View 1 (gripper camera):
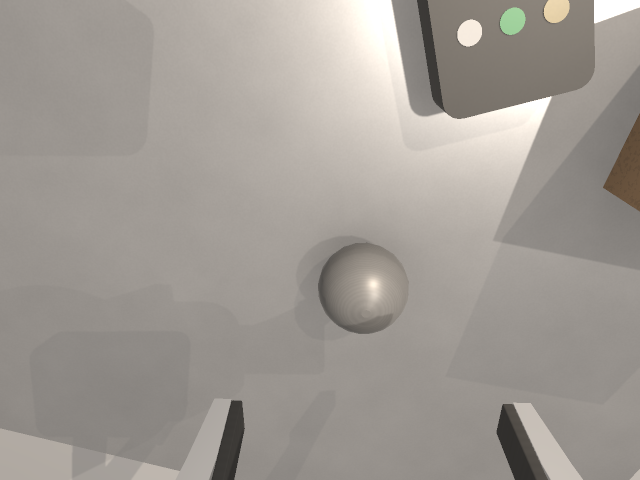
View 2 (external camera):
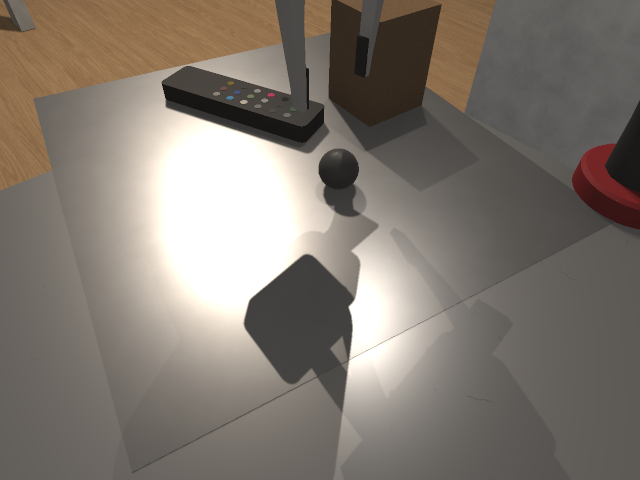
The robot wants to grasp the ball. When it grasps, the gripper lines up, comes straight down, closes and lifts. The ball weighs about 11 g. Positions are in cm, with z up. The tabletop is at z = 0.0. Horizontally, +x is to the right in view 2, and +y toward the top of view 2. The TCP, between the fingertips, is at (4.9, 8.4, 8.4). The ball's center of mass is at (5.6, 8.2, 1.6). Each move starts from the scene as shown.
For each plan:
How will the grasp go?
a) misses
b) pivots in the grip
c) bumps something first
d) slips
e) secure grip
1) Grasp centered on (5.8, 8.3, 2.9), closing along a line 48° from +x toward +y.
d
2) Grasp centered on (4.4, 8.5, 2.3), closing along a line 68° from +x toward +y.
d
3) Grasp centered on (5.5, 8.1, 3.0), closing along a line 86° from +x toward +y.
d
